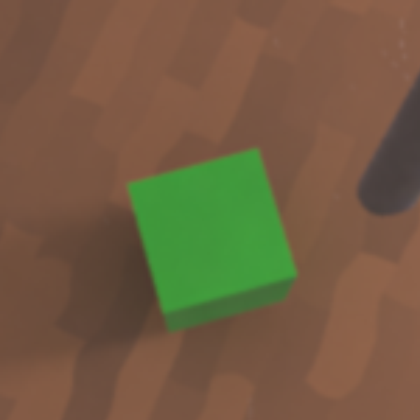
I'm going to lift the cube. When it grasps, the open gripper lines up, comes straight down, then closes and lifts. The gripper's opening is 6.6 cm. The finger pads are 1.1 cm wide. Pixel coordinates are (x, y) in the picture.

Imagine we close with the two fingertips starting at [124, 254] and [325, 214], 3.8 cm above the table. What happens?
It's held firmly, and lifts cleanly.
